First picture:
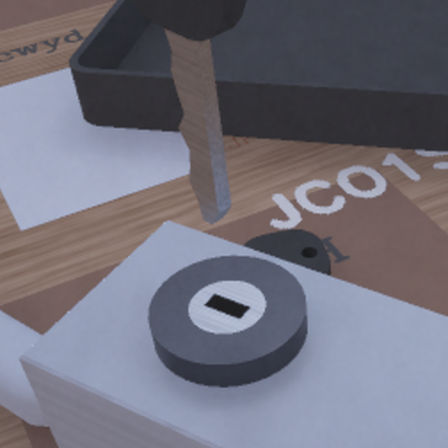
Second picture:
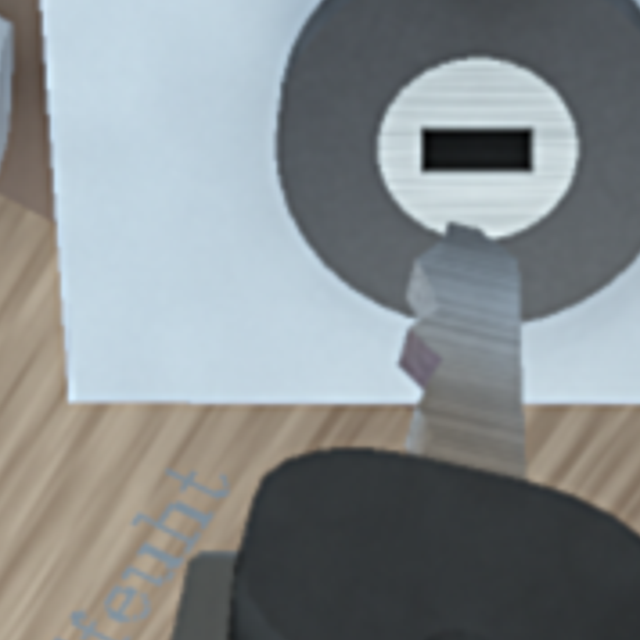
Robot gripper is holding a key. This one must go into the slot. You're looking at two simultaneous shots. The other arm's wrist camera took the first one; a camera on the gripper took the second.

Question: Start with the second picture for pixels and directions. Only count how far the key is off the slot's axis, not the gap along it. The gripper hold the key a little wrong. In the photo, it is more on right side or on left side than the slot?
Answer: Left side

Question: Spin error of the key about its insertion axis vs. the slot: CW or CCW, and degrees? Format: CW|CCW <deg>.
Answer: CW 15

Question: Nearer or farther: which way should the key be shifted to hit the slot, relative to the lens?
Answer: Farther

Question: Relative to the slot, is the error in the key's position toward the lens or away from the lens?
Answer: Toward the lens
